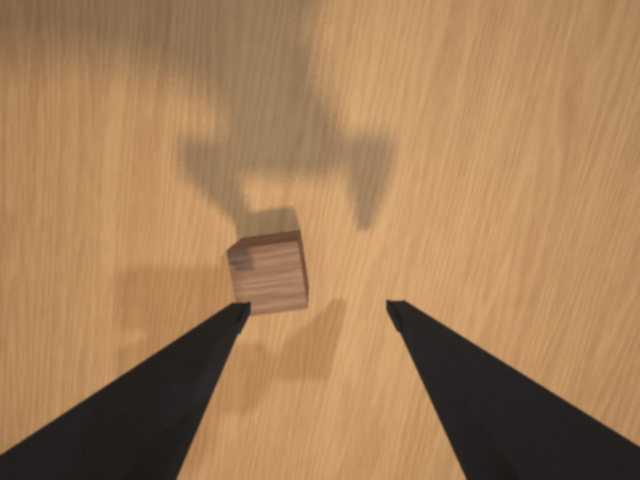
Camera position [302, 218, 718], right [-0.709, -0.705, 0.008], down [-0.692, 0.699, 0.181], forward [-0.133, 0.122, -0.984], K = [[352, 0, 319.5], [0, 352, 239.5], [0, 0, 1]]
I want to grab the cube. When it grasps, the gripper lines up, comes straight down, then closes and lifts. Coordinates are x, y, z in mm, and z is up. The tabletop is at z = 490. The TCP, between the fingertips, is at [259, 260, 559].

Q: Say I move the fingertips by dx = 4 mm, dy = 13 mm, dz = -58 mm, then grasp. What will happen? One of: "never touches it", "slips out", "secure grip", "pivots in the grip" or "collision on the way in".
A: collision on the way in
